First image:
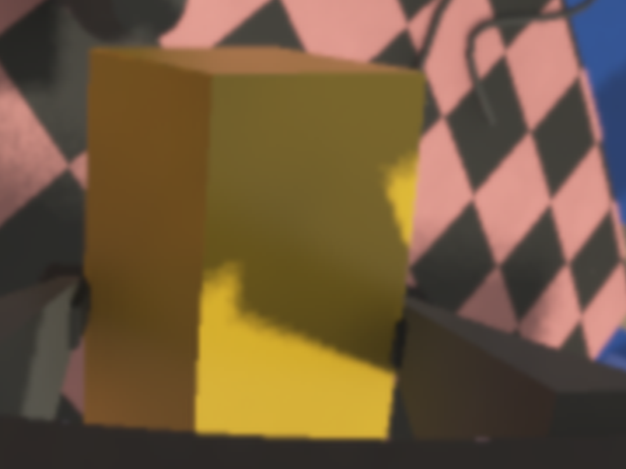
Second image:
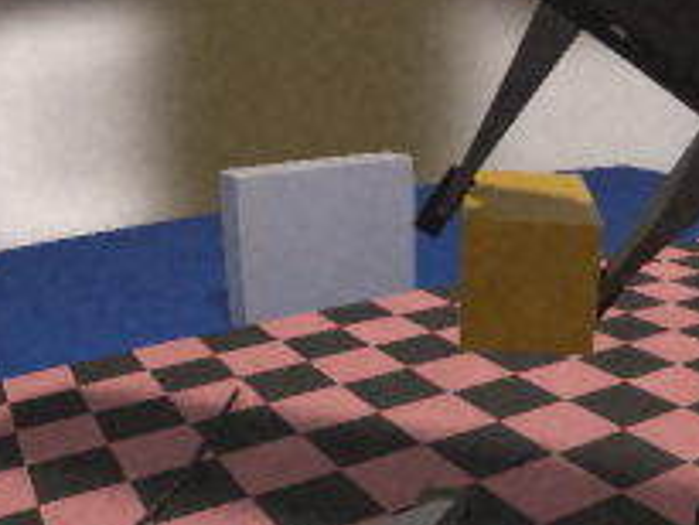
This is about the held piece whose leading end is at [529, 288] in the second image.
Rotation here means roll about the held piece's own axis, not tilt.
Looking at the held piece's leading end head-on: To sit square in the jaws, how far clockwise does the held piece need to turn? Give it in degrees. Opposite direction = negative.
+32
